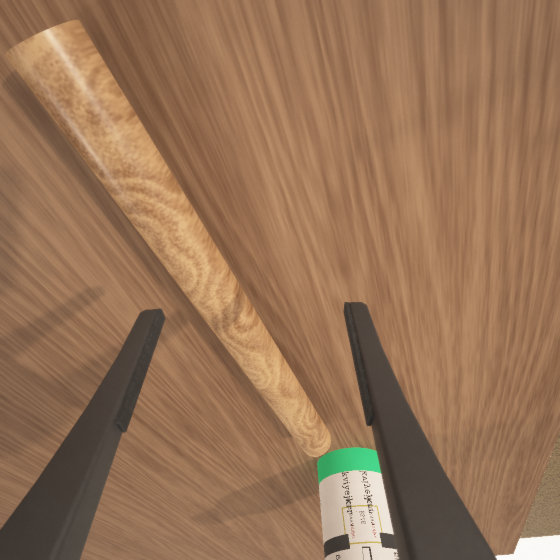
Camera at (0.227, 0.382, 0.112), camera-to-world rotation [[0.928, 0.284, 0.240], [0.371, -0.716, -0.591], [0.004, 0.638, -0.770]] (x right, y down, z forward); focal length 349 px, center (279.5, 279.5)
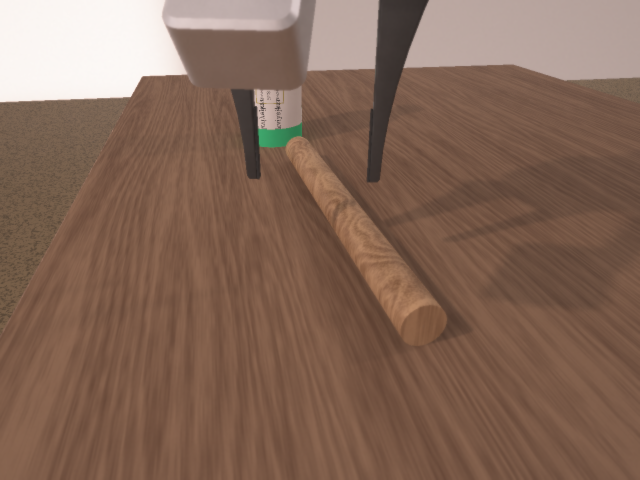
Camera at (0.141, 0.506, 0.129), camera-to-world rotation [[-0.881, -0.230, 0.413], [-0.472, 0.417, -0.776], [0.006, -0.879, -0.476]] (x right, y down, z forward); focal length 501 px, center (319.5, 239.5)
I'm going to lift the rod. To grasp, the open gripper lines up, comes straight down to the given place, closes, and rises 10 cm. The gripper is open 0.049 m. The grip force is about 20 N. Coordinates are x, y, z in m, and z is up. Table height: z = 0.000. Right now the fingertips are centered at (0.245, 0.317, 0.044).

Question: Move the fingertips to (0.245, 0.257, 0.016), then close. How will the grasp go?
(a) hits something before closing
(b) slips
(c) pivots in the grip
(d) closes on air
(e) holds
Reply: b

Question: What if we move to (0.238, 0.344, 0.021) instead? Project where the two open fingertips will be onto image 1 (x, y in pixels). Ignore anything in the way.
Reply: (178, 182) and (357, 174)
